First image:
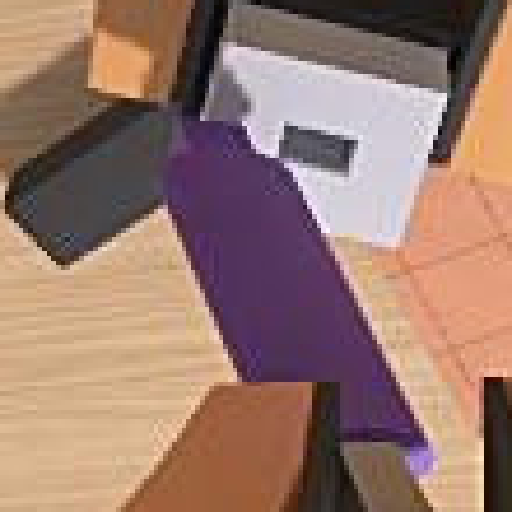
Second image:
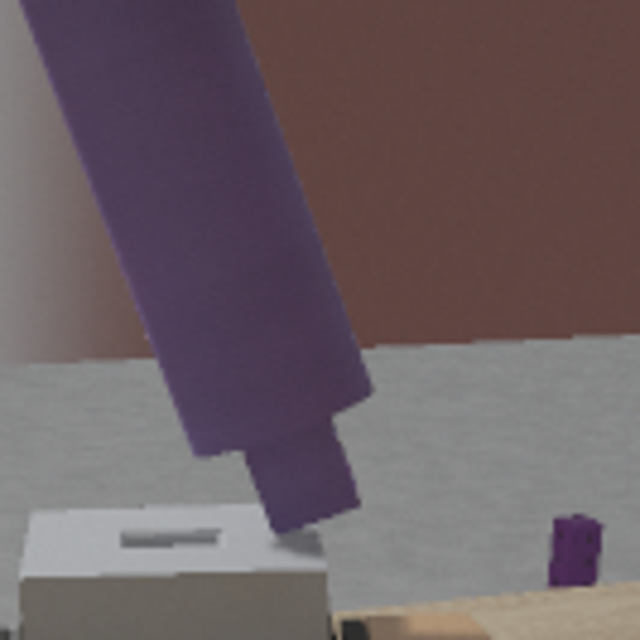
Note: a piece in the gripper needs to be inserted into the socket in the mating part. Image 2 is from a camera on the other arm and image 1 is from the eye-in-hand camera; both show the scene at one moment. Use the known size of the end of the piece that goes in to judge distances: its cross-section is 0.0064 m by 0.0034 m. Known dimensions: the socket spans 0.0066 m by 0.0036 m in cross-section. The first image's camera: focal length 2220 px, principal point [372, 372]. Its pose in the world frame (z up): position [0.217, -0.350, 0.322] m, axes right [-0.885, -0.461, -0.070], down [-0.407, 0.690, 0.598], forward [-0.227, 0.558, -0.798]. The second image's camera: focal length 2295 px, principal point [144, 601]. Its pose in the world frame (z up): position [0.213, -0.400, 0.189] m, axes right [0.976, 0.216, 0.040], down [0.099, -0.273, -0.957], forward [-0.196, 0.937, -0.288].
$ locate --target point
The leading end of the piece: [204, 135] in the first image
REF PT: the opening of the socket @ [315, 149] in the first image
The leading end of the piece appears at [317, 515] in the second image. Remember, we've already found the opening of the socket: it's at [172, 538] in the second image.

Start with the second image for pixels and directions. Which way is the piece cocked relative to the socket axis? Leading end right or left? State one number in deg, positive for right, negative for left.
+19
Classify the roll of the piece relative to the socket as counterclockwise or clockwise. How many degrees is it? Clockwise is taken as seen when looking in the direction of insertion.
clockwise, 3°
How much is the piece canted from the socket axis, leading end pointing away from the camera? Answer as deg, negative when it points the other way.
+1
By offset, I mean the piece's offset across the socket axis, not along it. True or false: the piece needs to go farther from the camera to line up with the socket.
False
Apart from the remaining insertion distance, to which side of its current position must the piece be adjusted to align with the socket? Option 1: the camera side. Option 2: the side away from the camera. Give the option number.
1
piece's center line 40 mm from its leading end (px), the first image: [340, 426]
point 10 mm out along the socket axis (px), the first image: [312, 210]
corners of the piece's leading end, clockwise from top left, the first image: [176, 116], [242, 123], [232, 153], [167, 147]
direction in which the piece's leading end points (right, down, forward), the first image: [-0.32, -0.64, 0.70]
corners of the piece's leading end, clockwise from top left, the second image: [274, 523], [359, 493], [361, 507], [274, 537]
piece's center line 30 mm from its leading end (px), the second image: [164, 103]
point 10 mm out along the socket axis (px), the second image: [167, 396]
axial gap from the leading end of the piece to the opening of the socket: 1 mm
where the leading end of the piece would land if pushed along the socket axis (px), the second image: [317, 532]
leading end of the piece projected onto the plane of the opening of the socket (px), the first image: [205, 128]
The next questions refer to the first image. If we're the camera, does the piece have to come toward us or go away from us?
away from us
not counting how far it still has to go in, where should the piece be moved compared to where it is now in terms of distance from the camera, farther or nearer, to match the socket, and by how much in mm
farther, 1 mm
